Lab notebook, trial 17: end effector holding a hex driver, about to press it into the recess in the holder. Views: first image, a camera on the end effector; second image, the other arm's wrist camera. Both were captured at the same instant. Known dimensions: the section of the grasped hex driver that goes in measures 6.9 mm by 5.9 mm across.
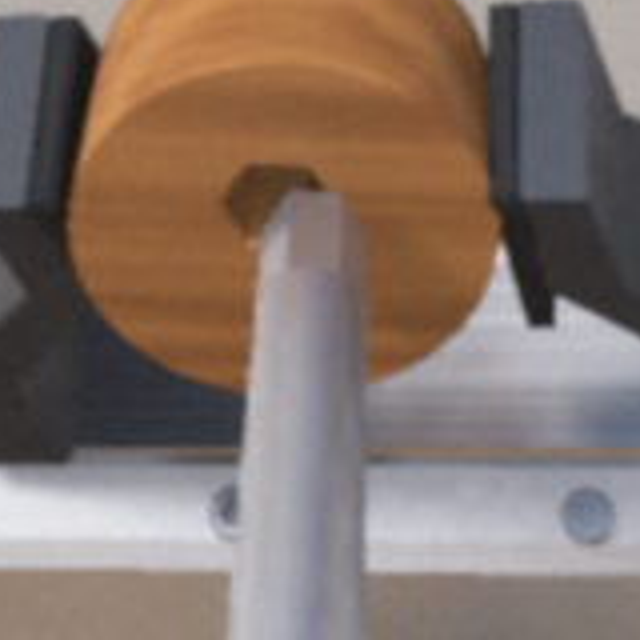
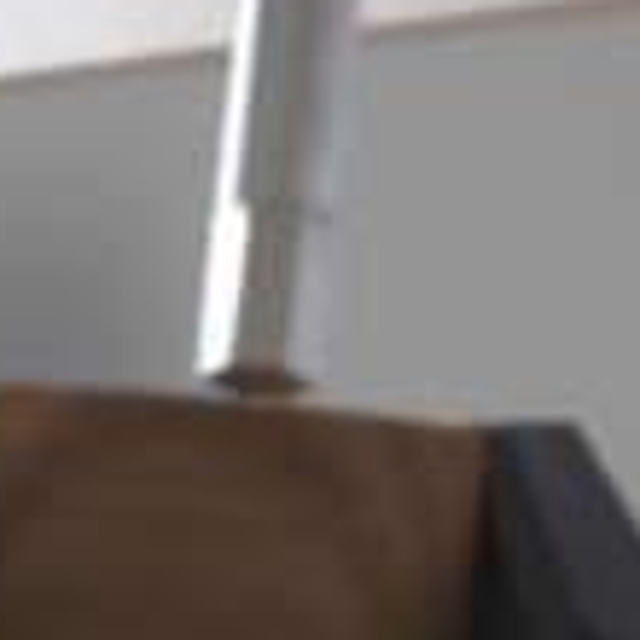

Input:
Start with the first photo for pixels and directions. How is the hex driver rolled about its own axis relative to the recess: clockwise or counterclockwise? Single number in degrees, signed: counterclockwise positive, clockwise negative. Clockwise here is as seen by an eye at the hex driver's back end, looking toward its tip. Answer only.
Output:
0
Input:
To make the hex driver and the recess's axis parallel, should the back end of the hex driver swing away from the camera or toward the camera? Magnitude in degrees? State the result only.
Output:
Away, 11°
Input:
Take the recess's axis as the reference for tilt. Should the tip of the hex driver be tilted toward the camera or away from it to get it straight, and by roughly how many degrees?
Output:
Toward the camera, 11°
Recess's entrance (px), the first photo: x=277, y=207
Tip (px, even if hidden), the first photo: x=314, y=228
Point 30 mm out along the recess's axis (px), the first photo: x=248, y=586
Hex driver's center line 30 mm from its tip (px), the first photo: x=301, y=532
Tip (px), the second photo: x=259, y=386
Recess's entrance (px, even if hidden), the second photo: x=210, y=415
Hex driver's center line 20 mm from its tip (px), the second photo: x=296, y=63
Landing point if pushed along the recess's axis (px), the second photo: x=256, y=418
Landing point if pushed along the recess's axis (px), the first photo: x=315, y=209
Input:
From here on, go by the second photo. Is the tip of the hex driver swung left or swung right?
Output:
It's swung left.
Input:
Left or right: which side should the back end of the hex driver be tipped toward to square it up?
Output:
Left
